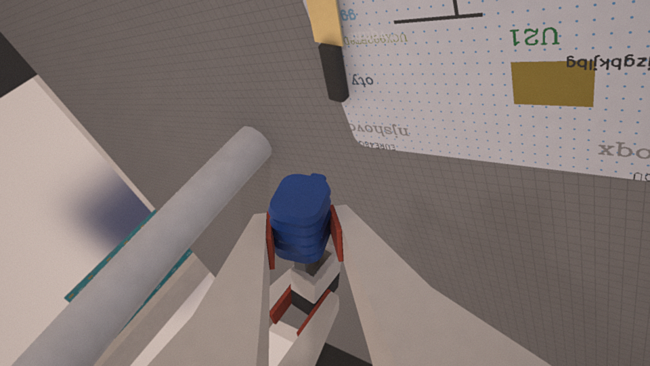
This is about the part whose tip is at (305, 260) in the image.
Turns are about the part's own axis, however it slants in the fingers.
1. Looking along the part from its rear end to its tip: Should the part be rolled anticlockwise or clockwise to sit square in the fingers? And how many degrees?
23° anticlockwise
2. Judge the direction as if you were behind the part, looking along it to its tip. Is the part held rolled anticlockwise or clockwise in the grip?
Clockwise
